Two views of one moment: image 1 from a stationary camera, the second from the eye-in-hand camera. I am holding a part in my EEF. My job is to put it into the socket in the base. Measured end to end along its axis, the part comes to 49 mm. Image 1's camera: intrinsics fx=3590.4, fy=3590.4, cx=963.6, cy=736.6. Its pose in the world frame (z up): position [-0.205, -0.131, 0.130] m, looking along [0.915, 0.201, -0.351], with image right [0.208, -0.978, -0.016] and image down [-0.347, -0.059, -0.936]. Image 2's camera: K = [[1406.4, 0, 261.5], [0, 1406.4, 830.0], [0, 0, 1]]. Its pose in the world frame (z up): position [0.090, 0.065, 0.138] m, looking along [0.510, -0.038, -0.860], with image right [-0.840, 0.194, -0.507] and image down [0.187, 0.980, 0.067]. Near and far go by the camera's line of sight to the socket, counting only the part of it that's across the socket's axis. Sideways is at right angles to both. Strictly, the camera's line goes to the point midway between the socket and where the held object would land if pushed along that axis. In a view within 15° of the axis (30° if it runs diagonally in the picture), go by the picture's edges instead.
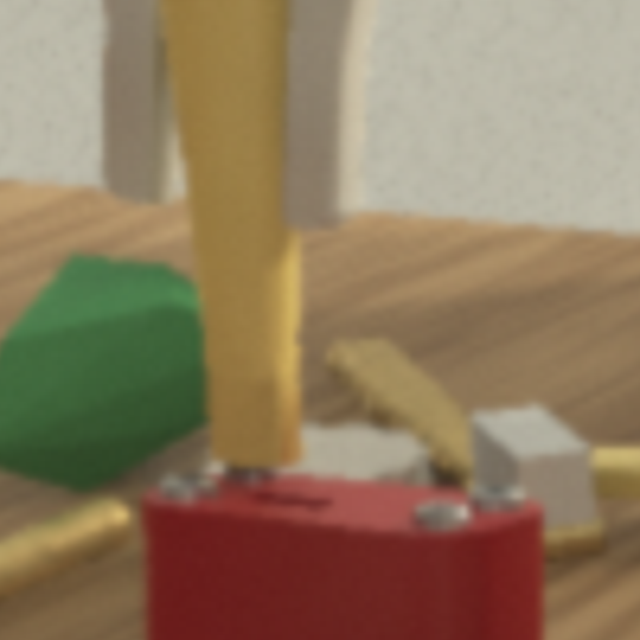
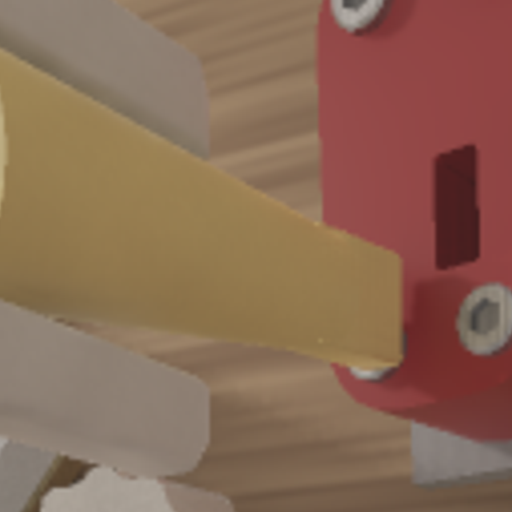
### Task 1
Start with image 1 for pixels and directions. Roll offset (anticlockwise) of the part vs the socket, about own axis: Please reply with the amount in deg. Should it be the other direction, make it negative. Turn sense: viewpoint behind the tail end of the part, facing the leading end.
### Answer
-3
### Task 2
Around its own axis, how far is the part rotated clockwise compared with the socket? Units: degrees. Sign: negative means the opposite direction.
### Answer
+3
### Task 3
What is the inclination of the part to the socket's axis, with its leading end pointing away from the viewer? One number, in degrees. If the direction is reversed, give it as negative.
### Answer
-1
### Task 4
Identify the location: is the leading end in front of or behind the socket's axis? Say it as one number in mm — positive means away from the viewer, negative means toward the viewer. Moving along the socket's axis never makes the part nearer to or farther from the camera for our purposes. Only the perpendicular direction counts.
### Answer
+9.5
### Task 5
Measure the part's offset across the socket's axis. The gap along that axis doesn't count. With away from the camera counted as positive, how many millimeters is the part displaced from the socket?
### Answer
9.5 mm
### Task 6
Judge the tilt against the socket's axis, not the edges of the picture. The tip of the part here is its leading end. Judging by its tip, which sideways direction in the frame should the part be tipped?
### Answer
Left
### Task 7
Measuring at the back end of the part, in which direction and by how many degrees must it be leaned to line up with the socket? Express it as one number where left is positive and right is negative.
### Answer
-2°
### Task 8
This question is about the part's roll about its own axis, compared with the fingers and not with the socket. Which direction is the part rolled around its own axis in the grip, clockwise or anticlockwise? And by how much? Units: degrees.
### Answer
3° clockwise
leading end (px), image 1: (258, 463)
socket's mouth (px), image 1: (290, 500)
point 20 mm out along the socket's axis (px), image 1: (286, 306)
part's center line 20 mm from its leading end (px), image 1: (246, 273)
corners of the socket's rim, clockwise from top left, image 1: (238, 499), (261, 492), (341, 501), (319, 508)
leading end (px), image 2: (383, 313)
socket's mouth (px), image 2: (456, 207)
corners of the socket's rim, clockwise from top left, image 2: (432, 156), (476, 141), (480, 259), (436, 272)
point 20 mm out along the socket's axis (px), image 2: (320, 129)
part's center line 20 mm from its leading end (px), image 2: (240, 266)
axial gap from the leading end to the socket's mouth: 2.1 mm
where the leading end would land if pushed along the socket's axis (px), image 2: (396, 319)
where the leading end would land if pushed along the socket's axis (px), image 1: (258, 483)
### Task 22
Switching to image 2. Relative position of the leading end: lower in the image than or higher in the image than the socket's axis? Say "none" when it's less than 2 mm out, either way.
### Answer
lower
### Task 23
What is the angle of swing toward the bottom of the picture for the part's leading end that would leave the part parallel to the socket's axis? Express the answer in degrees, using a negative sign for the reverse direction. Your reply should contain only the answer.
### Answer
+2
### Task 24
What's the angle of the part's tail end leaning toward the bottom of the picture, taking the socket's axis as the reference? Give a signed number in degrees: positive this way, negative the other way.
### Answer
+2
